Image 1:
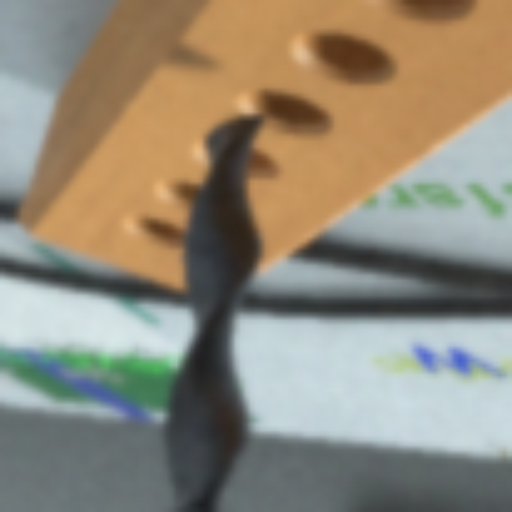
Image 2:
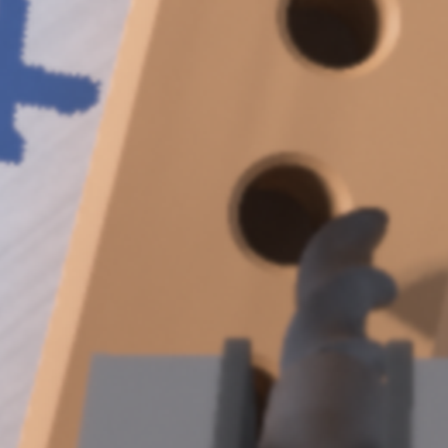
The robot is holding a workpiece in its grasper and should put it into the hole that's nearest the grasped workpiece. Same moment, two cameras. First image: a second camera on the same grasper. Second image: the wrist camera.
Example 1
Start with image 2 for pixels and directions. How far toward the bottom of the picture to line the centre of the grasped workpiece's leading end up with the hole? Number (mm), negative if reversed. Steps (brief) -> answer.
Leading end at (352, 244), hole at (290, 214)
Gap along the axis ≈ 3.9 mm
Pushed straight in, it lands at (345, 249)
Its miss has a component of 34.5 px toward the bottom of the picture
Scale that way ≈ 13.82 px/mm
Offset = 34.5 / 13.82 = 2.5 mm
Final answer: -2.5

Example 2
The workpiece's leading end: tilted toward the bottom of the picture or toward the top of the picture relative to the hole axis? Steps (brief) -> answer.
Leading end at (352, 244)
30 mm back along its center line: (336, 360)
If it were straight, that would be at (417, 200)
The difference has a component of 159.1 px toward the bottom of the picture
At about 16.54 px/mm, that's 159.1 / 16.54 = 9.6 mm
Its rear end leans asin(9.6 / 30) = 19° that way, so its leading end points toward the top of the picture
Final answer: up

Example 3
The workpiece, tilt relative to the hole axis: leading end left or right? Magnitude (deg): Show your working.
Leading end at (352, 244)
30 mm back along its center line: (336, 360)
If it were straight, that would be at (417, 200)
The difference has a component of 76.2 px left
At about 16.42 px/mm, that's 76.2 / 16.42 = 4.6 mm
Its rear end leans asin(4.6 / 30) = 9° that way, so its leading end points right
Final answer: 9° right
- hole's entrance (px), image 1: (285, 114)
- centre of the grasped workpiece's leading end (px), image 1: (234, 130)
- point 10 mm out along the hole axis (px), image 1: (257, 214)
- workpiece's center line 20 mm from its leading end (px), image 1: (217, 315)
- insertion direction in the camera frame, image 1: [0.27, -0.93, 0.25]
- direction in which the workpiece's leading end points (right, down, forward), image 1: [0.09, -0.83, 0.55]
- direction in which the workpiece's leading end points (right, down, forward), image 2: [0.02, -0.21, 0.98]
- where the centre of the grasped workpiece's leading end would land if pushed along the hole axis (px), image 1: (245, 91)
